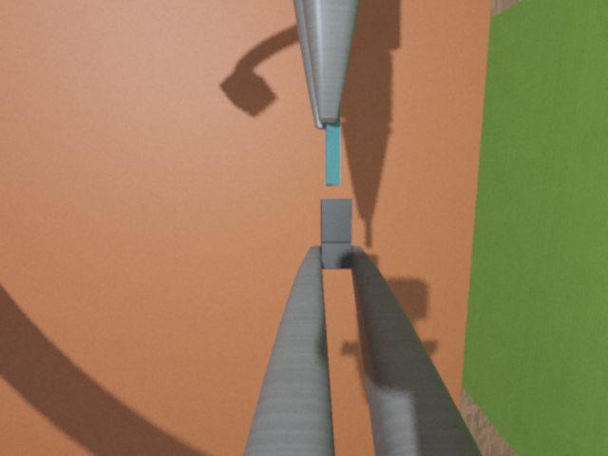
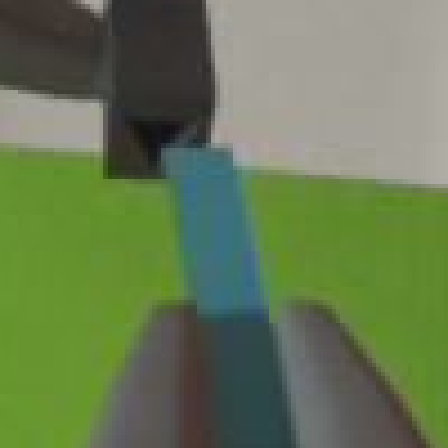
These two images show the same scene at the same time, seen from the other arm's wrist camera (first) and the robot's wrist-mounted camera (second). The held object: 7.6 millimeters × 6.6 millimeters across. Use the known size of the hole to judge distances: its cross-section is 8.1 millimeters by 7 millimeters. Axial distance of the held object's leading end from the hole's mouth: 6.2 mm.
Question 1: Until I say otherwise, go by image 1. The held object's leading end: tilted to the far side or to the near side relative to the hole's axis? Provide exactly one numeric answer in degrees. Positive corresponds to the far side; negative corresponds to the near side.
-4
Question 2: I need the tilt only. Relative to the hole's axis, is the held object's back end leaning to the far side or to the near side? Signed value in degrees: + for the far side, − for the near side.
4
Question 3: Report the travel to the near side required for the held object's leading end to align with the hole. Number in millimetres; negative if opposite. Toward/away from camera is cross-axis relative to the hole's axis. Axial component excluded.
3
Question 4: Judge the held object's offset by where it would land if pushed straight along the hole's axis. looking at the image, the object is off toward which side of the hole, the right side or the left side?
the left side
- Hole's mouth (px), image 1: (335, 199)
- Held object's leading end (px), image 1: (330, 185)
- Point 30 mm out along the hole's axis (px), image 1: (336, 130)
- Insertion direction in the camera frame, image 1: [0.00, 1.00, 0.04]
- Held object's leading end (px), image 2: (195, 161)
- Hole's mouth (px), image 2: (159, 138)
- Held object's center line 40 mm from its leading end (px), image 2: (247, 439)
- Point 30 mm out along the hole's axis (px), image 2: (172, 323)
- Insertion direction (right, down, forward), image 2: [0.00, -0.62, 0.79]
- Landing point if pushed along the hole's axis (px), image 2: (191, 126)
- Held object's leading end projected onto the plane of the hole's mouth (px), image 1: (330, 199)
